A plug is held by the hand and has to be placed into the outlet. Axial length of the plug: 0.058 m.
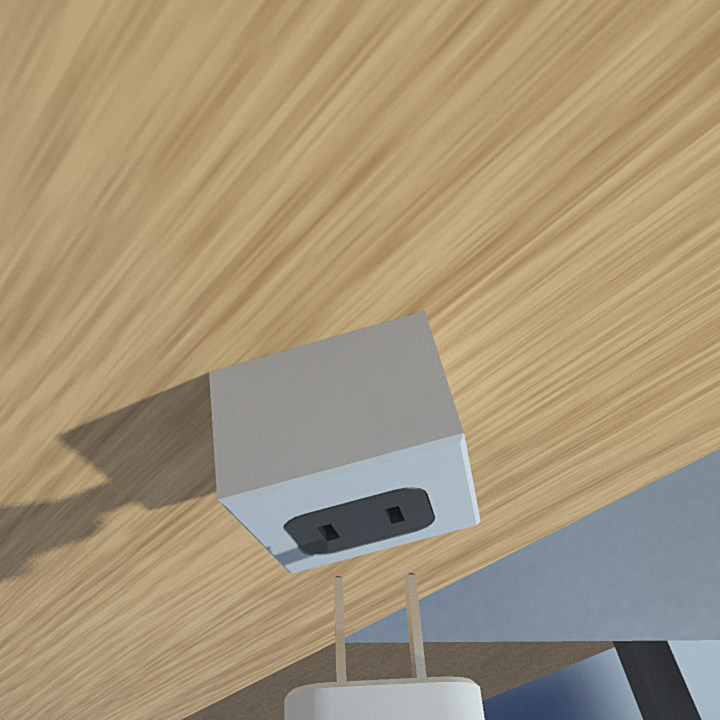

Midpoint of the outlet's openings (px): (361, 523)
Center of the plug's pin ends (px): (374, 580)
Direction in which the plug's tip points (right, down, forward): [-0.05, -0.80, 0.60]
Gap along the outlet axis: 10.3 mm
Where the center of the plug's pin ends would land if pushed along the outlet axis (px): (363, 525)
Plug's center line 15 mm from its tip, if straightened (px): (391, 669)
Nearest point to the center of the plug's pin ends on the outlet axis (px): (372, 578)

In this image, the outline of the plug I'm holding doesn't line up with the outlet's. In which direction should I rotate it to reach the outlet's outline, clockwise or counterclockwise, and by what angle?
Counterclockwise, 14°.

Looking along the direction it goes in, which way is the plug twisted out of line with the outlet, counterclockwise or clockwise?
It's twisted 14° clockwise out of line.

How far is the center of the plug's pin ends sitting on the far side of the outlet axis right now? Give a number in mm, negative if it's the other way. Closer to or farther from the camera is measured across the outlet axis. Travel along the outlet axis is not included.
0.9
